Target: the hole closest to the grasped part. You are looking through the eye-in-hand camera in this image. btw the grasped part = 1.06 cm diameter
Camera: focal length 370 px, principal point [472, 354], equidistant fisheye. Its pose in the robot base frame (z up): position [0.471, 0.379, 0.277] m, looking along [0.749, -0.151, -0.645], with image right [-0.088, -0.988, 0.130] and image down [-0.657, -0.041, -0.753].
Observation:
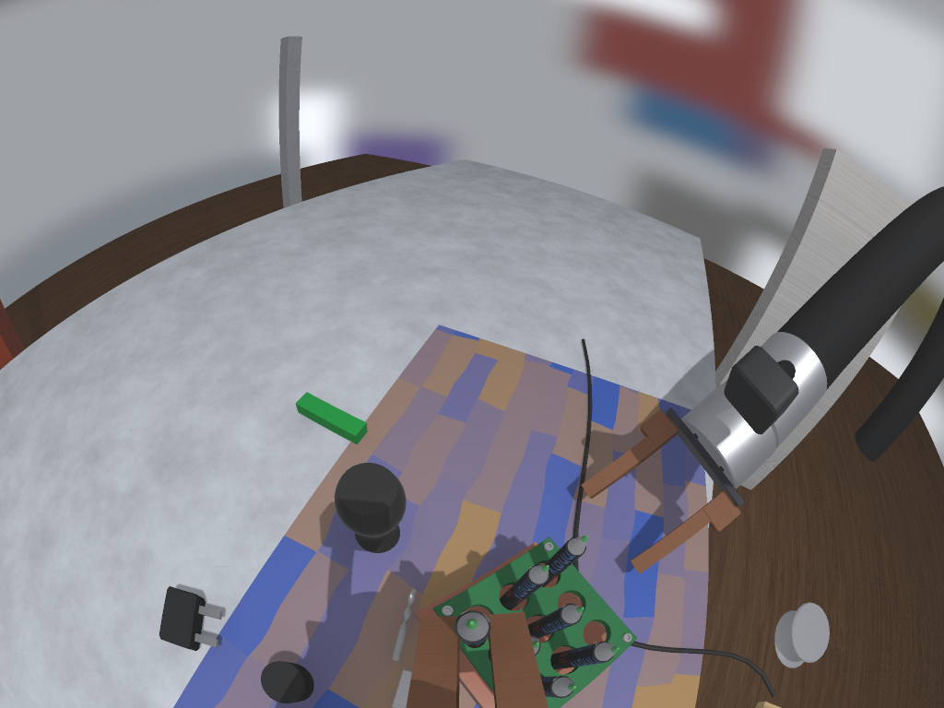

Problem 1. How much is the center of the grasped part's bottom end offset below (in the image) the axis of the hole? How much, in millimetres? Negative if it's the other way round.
13.3

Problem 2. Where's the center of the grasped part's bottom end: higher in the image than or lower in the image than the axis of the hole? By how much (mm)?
lower, 13.3 mm

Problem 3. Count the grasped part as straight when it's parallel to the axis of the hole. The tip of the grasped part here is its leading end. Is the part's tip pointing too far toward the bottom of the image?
No

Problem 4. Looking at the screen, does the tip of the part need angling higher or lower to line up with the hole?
Lower

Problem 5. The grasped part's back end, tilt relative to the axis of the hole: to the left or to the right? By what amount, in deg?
left, 8 degrees

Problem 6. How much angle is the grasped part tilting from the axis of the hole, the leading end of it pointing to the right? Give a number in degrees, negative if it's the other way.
8

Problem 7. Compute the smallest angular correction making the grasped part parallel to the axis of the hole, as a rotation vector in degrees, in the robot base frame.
[9, 2, 0]

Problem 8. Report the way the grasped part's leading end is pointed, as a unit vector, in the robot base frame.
[0.03, -0.15, -0.99]

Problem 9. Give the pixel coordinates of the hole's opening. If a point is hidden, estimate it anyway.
[478, 619]

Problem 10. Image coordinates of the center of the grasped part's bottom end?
[475, 638]

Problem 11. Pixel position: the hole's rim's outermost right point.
[495, 619]

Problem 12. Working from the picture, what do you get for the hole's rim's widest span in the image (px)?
33 px

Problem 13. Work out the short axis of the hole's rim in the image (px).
30 px

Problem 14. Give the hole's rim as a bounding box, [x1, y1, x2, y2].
[462, 604, 495, 634]

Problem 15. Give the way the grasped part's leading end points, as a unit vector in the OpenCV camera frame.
[0.02, 0.73, 0.69]

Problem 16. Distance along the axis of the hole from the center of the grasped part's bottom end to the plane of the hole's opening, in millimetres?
Can't tell exactly from nearly end-on: probably 1 to 25 mm. A side view would settle it.

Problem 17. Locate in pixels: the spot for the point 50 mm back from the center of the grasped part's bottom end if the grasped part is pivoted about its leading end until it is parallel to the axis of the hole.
[493, 627]

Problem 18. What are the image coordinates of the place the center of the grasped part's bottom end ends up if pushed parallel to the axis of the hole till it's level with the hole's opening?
[470, 641]
